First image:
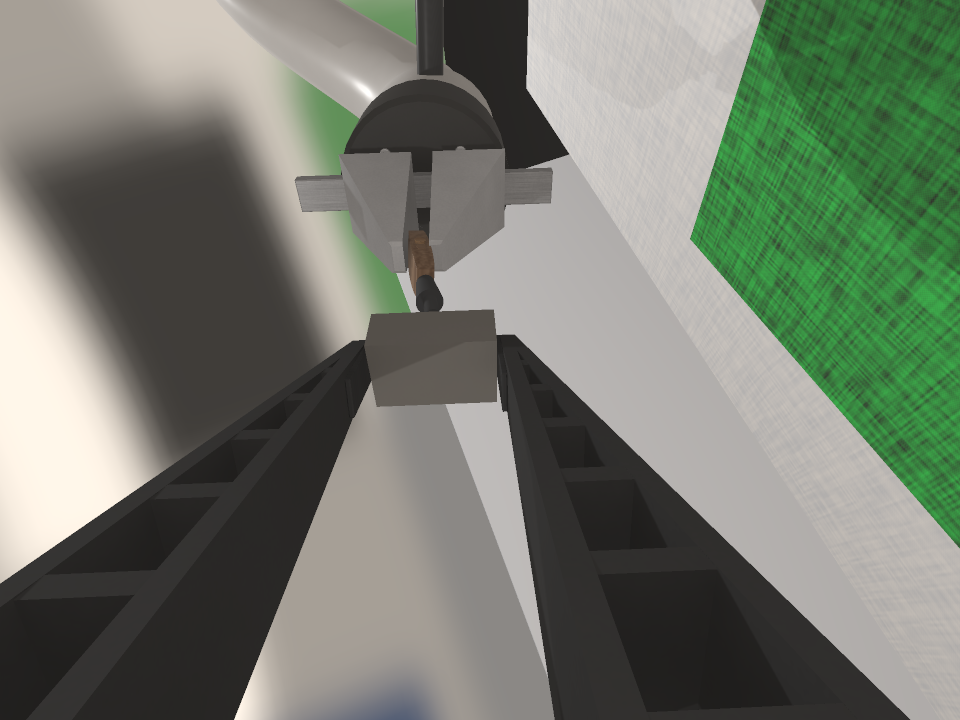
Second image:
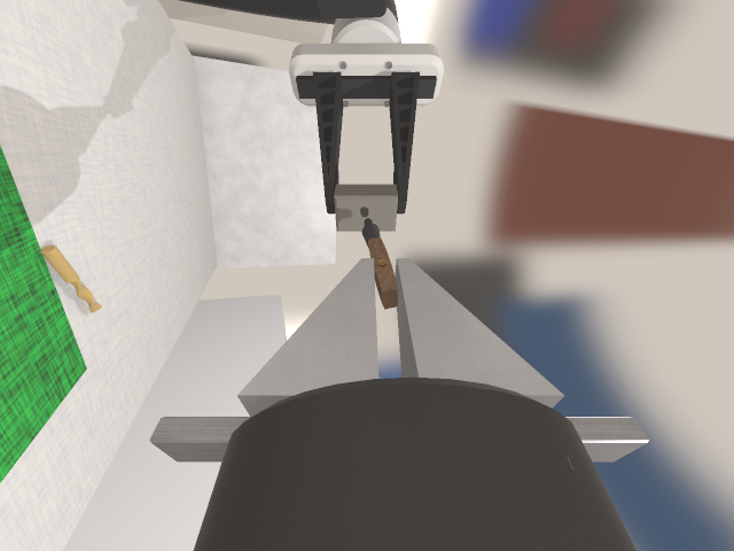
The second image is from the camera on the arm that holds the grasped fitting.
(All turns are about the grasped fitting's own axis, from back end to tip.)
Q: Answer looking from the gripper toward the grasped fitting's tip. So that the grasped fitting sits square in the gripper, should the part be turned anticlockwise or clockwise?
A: Clockwise
